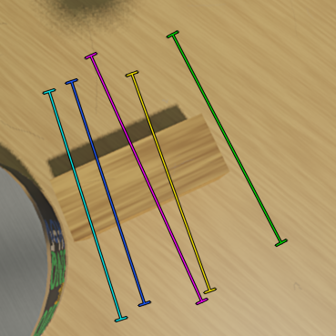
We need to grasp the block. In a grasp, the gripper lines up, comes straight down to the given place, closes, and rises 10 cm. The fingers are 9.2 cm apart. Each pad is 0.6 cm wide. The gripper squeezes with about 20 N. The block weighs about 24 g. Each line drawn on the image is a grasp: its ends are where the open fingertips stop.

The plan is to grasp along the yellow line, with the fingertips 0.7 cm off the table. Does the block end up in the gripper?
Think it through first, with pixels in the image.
Open fingertips: (131, 73) and (209, 290)
Way in: clear.
The fingers overlap it by 2.2 cm from their tips.
Width at the pads: 2.2 cm
Once gripped, the pads press on it head-on.
Weight: about 24 g
Center of mass: (141, 179), 1.1 cm horizontally from the middle of where it's gripped
The pads can hold that.
Answer: Yes
